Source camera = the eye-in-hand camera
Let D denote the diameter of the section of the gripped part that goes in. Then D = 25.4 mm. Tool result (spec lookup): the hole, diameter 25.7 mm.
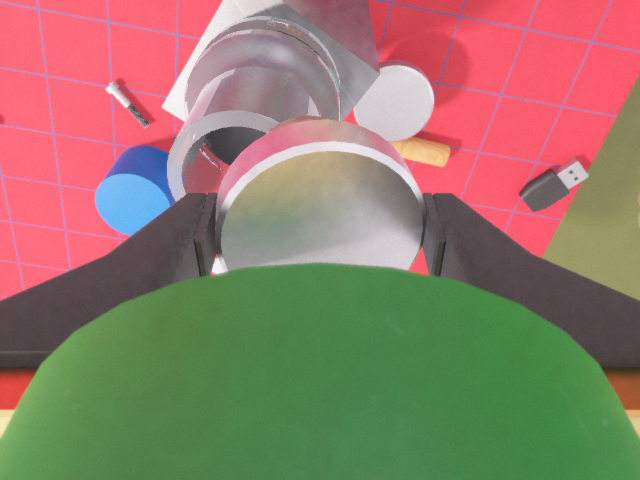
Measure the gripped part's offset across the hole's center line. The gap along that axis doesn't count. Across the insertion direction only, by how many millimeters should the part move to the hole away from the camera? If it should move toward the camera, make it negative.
+8.2 mm

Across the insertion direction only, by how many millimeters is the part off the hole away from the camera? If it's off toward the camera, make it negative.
-8.2 mm

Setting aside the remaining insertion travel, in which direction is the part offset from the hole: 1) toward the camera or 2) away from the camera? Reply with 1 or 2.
1

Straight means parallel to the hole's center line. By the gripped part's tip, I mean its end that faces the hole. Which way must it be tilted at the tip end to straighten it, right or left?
right

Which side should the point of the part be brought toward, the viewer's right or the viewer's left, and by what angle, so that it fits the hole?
The viewer's right, 9°

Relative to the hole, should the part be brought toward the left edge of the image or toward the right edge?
It should be brought toward the left edge.

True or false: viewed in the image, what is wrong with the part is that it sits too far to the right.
True

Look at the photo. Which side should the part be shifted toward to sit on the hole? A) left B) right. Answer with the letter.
A
